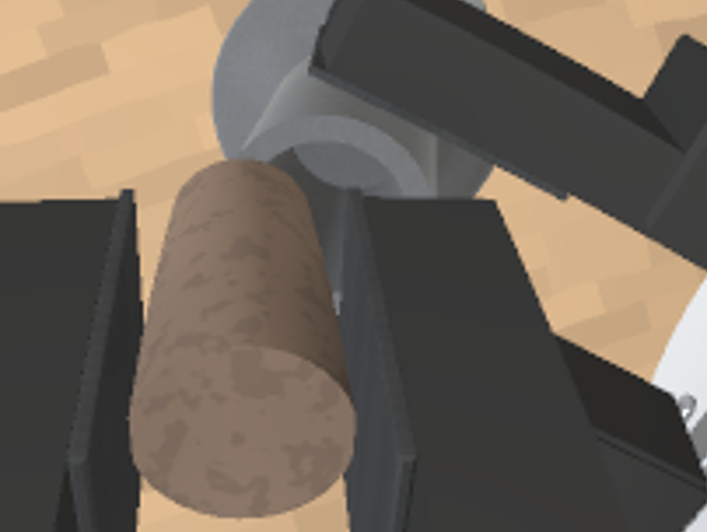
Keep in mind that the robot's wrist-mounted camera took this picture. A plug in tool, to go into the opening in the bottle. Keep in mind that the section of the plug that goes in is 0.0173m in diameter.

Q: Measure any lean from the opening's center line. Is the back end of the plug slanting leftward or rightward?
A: It slants rightward.
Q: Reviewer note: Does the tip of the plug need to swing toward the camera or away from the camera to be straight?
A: The tip needs to swing 4° away from the camera.
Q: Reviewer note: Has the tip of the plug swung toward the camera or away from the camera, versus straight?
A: The tip has swung 4° toward the camera.
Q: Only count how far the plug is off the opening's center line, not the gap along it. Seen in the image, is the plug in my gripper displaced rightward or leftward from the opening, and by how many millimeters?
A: Leftward, 8.5 mm
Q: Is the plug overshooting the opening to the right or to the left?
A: left
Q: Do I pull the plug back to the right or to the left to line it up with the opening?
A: right
